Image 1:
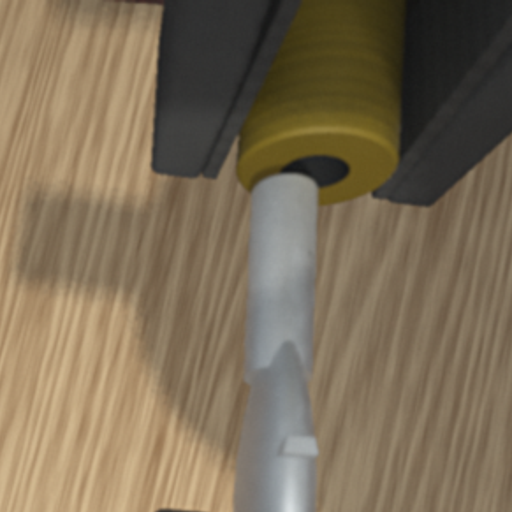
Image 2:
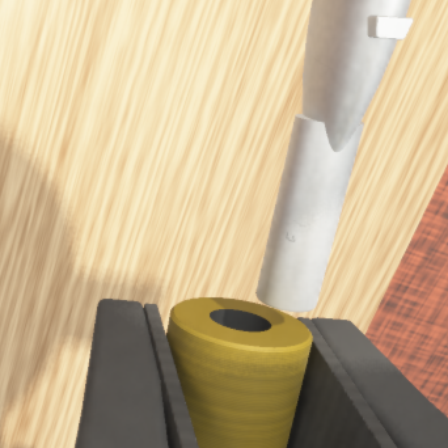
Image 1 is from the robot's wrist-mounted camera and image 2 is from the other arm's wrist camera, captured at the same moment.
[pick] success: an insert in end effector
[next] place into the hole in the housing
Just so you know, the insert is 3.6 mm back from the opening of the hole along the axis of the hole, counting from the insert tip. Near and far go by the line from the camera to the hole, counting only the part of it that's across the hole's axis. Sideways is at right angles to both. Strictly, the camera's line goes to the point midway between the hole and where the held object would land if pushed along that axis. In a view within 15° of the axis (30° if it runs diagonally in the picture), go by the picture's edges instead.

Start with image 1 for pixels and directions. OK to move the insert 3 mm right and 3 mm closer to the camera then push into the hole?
No. That move goes the wrong way. Tilt the insert's tail end 3° farther from the camera, pivoting on its tip. Move the insert 3 mm right and 3 mm farther from the camera. Then guide it straight in.
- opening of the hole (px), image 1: [314, 172]
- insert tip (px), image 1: [284, 190]
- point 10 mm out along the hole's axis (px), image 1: [309, 262]
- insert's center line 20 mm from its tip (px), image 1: [277, 374]
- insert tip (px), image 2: [285, 300]
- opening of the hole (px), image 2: [240, 320]
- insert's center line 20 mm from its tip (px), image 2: [328, 123]
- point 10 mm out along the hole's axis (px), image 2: [256, 239]
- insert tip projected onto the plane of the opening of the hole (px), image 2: [278, 329]
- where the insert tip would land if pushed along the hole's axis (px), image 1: [286, 157]
